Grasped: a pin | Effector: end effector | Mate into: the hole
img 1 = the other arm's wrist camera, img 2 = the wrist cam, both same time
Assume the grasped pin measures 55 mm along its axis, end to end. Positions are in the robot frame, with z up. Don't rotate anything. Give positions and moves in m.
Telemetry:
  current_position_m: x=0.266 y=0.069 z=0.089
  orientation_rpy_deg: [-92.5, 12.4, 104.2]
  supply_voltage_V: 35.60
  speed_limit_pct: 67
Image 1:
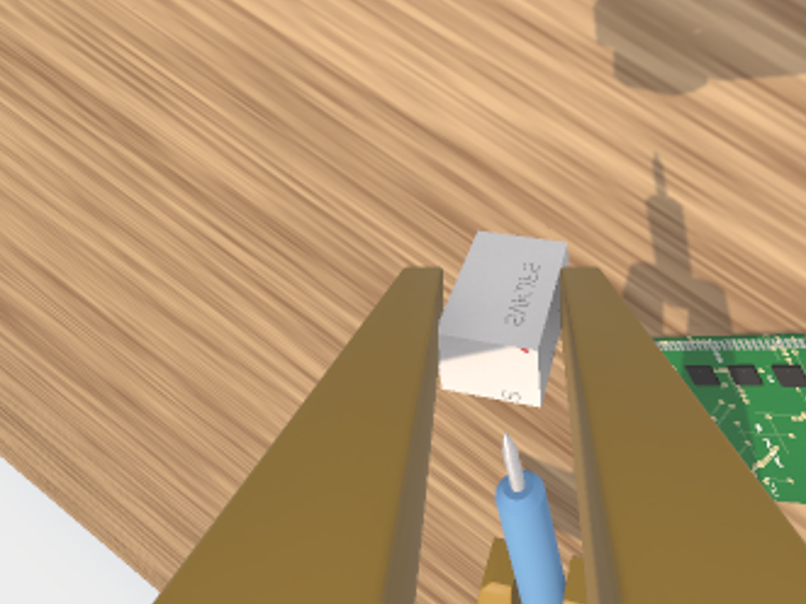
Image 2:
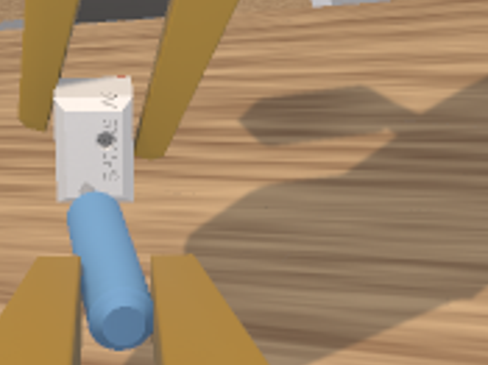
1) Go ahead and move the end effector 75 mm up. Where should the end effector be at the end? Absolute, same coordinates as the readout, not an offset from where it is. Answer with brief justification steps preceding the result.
Now at x=0.266 y=0.069 z=0.089
Move by x=0.000 y=0.000 z=0.075
x: 0.266 + 0.000 = 0.266
y: 0.069 + 0.000 = 0.069
z: 0.089 + 0.075 = 0.164
Final answer: x=0.266 y=0.069 z=0.164
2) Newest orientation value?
[-92.5, 12.4, 104.2]
